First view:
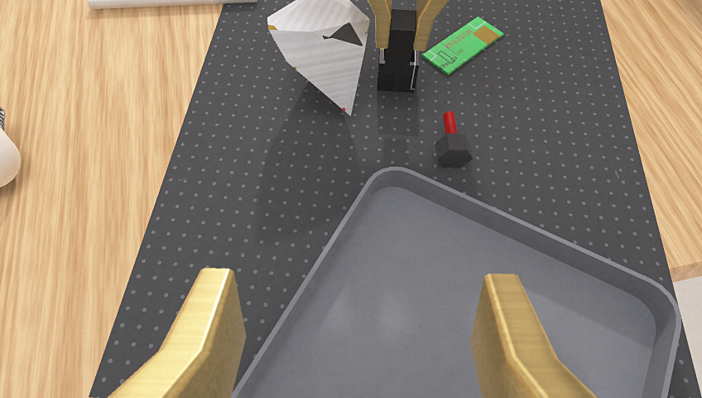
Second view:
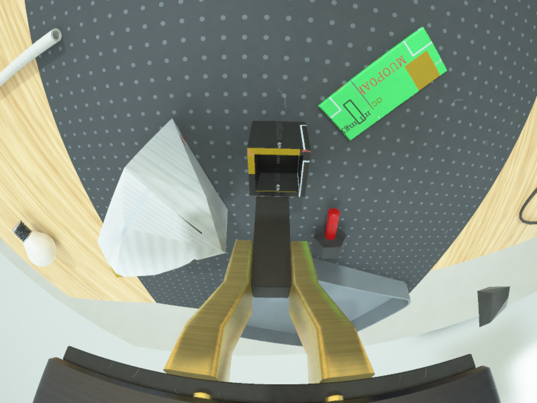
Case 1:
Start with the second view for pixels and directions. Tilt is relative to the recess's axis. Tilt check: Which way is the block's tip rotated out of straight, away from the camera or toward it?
The tip is rotated 8° toward the camera.

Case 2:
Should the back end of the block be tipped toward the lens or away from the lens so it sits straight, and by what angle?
Toward the lens, 8°

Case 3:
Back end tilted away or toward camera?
away

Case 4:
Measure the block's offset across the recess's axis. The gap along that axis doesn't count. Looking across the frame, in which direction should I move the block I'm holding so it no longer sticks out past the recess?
To the right.

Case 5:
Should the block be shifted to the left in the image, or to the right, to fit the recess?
It should be shifted to the right.

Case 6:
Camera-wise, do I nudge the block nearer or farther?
nearer

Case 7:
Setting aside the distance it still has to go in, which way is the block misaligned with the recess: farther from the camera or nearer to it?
Farther
